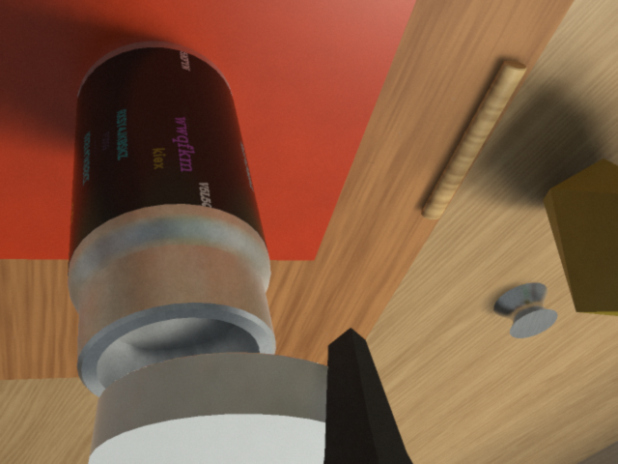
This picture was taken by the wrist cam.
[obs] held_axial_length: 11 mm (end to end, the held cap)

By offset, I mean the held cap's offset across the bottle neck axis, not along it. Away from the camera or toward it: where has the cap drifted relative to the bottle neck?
Toward it
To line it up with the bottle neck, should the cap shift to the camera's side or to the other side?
the other side
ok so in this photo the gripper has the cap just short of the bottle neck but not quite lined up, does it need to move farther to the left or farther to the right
farther to the left
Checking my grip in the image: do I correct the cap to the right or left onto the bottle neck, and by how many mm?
Left, 11 mm
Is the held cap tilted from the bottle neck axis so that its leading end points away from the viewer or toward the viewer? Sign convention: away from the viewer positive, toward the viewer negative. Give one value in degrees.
-5.3
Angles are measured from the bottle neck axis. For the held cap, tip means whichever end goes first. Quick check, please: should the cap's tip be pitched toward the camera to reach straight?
No
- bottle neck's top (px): [180, 365]
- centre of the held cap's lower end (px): [234, 411]
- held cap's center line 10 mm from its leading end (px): [233, 459]
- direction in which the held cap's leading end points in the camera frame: [-0.06, -0.79, 0.60]
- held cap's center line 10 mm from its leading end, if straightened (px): [240, 456]
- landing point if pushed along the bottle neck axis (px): [220, 319]
